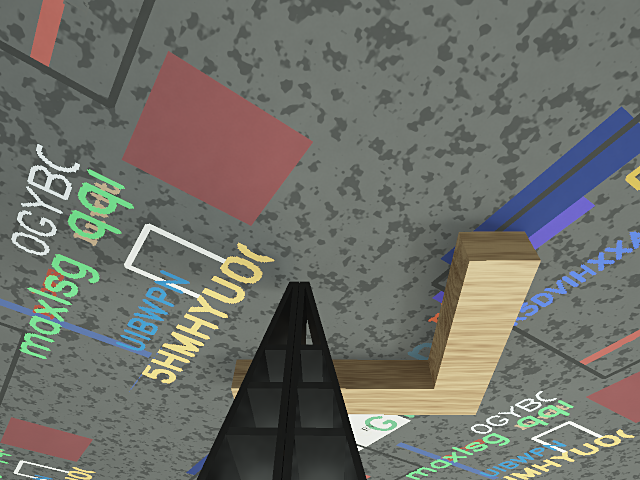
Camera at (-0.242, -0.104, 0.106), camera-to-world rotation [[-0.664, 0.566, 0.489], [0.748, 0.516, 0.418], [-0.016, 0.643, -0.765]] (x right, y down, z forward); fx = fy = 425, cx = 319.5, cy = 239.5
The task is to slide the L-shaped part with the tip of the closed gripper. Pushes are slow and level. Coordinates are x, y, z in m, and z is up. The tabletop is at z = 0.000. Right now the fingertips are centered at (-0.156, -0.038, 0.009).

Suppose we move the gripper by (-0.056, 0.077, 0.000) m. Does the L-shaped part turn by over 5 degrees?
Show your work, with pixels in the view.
The push goes from (300, 298) to (572, 319).
In the view, it goes mostly right.
The center of mass is at (398, 362). Projected to the push's height, it's at (399, 367).
The push's line passes above the center of mass.
Pushing right, above the center of mass, turns it clockwise.
Answer: Yes.
